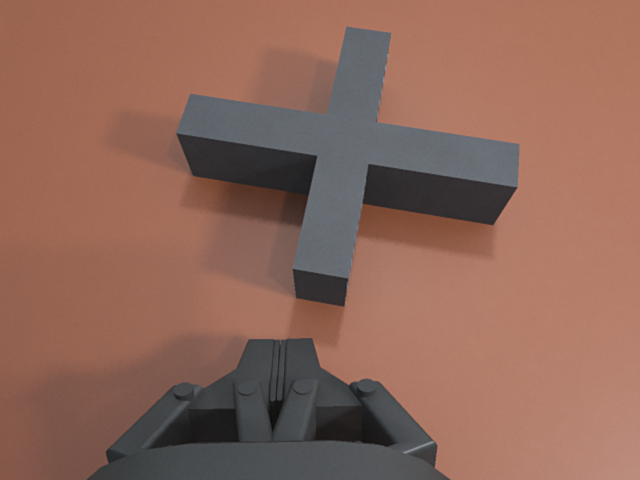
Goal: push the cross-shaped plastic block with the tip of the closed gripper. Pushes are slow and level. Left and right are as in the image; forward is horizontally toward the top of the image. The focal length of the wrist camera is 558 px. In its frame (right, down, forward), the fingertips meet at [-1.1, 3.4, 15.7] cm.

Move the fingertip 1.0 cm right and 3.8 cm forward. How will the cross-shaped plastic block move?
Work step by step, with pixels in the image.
The push goes from [281, 362] to [317, 239].
In the image, it goes mostly up.
The center of mass is at [345, 161].
The push's line passes through the center of mass.
Pushing up, through the center of mass, slides it with almost no turn.
Answer: It slides along with almost no turn.
